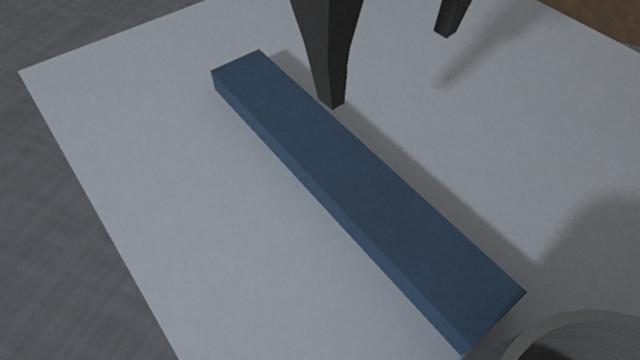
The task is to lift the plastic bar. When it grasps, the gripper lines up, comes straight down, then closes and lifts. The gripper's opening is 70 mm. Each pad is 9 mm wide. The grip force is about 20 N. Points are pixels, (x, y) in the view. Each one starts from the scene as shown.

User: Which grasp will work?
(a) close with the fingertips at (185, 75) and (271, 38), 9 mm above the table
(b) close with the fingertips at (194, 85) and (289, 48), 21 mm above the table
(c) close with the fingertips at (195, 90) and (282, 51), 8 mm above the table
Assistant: (c)
